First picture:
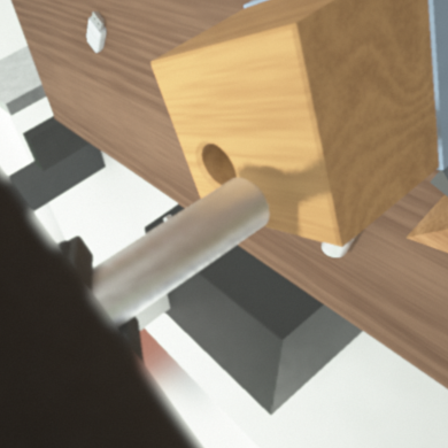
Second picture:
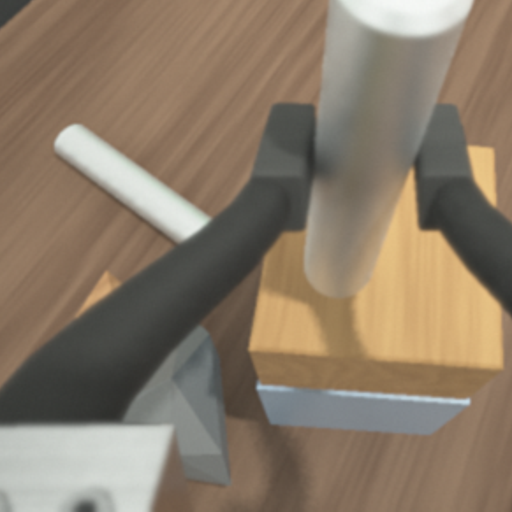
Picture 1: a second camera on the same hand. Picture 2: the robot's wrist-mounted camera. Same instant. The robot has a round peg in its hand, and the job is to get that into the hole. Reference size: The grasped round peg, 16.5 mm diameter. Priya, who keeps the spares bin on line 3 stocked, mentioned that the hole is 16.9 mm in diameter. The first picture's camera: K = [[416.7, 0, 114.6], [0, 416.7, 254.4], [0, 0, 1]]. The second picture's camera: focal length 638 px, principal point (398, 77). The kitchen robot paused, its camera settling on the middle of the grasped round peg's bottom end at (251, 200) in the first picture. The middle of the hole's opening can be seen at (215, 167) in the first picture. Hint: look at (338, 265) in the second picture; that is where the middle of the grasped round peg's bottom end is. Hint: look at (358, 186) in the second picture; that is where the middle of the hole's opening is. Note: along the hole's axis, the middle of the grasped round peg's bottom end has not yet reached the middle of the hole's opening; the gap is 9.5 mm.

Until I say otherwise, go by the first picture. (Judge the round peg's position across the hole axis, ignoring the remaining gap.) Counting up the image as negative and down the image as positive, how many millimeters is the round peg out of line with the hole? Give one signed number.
+15.0 mm

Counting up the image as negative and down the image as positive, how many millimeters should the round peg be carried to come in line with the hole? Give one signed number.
-15.0 mm

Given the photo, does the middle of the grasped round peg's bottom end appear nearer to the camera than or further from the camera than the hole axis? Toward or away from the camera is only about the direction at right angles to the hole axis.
nearer

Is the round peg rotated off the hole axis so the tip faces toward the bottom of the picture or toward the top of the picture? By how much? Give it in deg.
down, 2.2 degrees

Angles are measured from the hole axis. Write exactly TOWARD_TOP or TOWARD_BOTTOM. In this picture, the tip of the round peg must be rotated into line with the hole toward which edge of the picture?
TOWARD_TOP
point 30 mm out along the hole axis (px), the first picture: (148, 213)
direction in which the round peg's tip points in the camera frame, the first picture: [0.81, -0.52, 0.26]
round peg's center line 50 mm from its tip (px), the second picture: (360, 170)
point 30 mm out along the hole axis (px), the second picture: (365, 131)
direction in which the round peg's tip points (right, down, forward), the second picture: [-0.15, 0.57, 0.81]
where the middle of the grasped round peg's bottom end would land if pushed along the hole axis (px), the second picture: (337, 277)
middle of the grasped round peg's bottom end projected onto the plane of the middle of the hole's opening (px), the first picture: (274, 183)

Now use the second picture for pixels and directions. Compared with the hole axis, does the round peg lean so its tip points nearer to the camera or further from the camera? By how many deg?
nearer, 0.3 degrees
